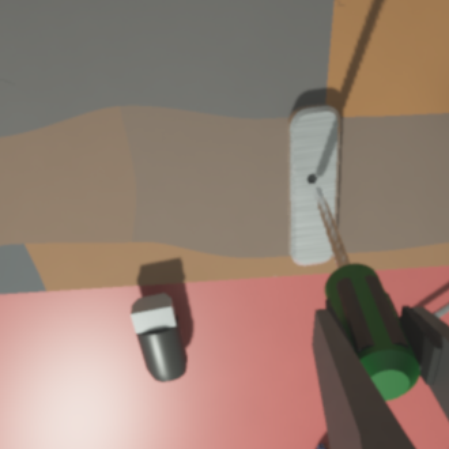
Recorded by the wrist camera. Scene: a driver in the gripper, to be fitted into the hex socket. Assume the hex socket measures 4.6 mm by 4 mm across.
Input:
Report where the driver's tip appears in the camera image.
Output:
[317, 190]
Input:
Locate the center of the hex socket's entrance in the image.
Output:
[312, 178]
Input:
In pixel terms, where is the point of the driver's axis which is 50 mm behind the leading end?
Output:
[338, 248]
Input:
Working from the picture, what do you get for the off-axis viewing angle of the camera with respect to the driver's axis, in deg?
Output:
23 degrees
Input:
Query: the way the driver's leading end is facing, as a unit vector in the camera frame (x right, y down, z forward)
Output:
[0.06, -0.59, 0.80]
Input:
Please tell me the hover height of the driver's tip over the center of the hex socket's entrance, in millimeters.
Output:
5.8 mm
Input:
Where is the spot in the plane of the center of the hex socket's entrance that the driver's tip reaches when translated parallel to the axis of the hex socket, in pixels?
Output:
[313, 186]
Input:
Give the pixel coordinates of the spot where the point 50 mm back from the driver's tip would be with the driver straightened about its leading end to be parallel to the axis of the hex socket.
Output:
[360, 237]
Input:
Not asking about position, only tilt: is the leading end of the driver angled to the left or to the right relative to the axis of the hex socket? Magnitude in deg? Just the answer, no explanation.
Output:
right, 7 degrees
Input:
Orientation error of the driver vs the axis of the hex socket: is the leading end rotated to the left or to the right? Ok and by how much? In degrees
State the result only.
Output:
right, 7 degrees
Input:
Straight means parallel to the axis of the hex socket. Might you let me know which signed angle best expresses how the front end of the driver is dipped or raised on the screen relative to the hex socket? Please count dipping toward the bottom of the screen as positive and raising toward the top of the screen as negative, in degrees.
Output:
-5°
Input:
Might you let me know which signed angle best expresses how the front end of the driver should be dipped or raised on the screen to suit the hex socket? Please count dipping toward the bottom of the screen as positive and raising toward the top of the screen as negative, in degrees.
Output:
+5°
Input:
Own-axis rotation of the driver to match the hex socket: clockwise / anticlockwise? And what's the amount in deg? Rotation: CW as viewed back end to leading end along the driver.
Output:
Can't tell exactly from this view: probably between 9 degrees clockwise and 25 degrees anticlockwise. A closer look or another angle would help.
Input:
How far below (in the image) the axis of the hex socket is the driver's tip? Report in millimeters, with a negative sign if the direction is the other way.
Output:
3.3
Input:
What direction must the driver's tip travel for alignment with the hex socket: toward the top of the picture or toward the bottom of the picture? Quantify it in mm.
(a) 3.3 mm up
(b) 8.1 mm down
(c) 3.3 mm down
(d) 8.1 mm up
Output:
a
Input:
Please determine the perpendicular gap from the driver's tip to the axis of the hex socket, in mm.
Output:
3.4 mm
